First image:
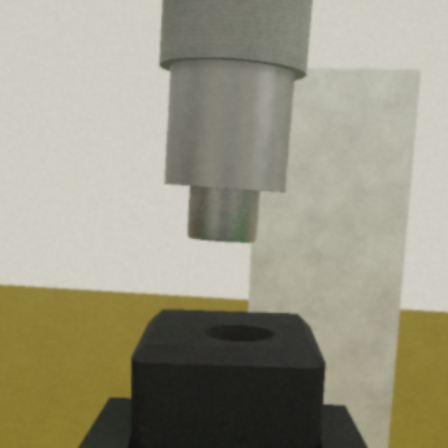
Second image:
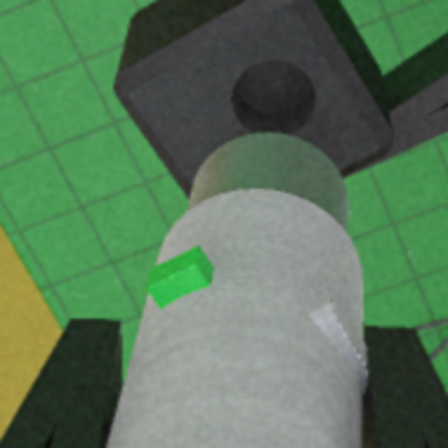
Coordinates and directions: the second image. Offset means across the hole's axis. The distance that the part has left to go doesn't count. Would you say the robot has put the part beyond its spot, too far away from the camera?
Yes
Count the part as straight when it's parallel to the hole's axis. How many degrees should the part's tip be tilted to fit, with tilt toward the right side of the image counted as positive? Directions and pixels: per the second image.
-4°
